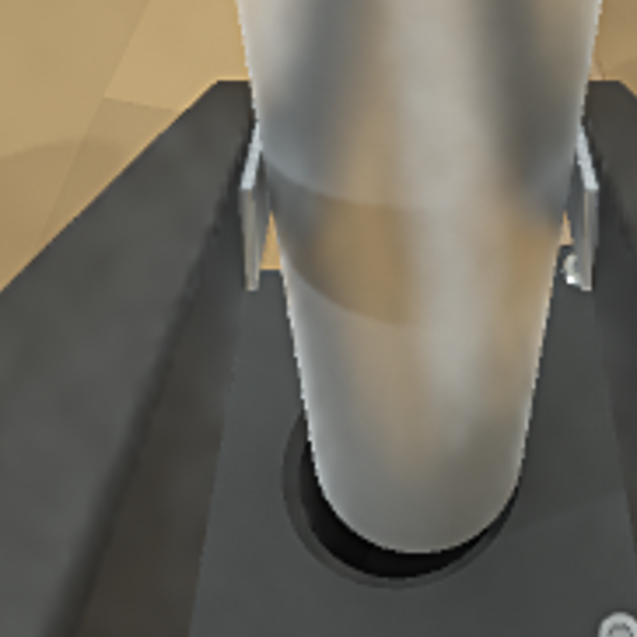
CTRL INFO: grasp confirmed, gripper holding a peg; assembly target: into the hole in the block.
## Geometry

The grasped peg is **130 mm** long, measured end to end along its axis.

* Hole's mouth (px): [400, 462]
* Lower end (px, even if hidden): [418, 446]
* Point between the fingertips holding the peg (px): [418, 120]
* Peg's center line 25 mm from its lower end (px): [418, 378]
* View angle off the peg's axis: 19°
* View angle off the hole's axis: 25°
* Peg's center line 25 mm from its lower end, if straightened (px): [391, 361]
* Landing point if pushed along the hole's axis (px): [420, 456]
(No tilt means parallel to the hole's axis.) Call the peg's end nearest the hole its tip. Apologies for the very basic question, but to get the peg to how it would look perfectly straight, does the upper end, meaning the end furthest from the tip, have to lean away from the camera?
Yes
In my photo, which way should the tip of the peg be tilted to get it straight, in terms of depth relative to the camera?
Toward the camera
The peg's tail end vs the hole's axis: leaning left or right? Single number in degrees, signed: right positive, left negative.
6
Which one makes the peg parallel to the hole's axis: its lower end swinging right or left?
Right
